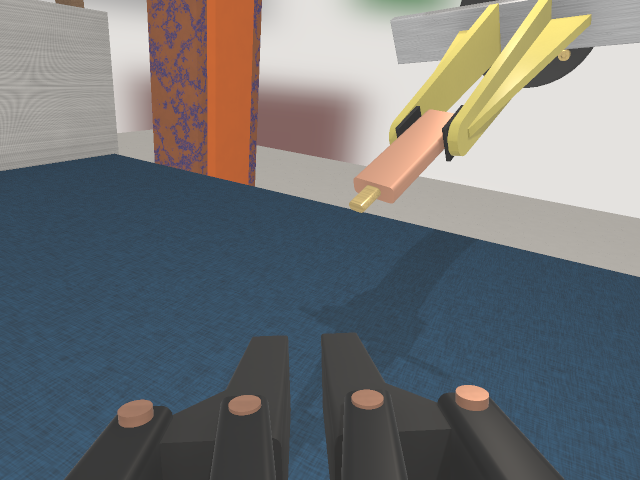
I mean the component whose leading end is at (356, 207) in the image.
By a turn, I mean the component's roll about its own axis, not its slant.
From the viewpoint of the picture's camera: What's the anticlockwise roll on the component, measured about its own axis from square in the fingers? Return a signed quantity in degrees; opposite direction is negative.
-9
